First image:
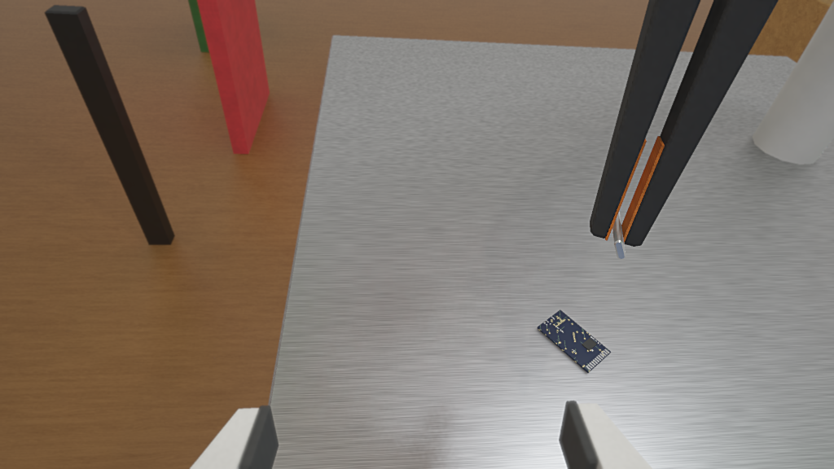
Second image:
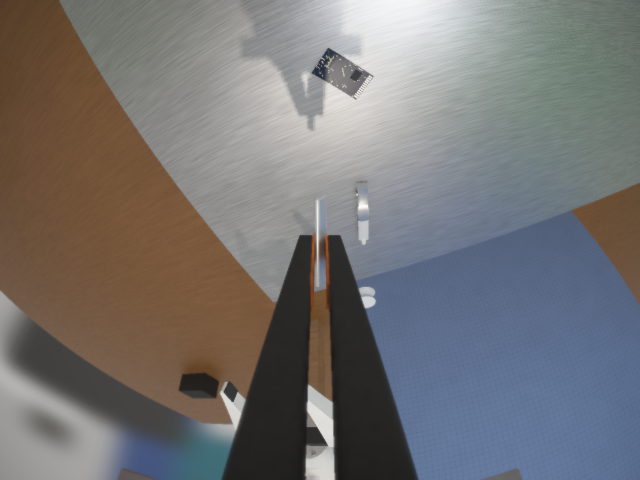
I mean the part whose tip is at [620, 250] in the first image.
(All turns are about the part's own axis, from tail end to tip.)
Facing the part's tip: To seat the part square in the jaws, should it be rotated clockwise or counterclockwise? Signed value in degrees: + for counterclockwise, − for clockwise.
-30
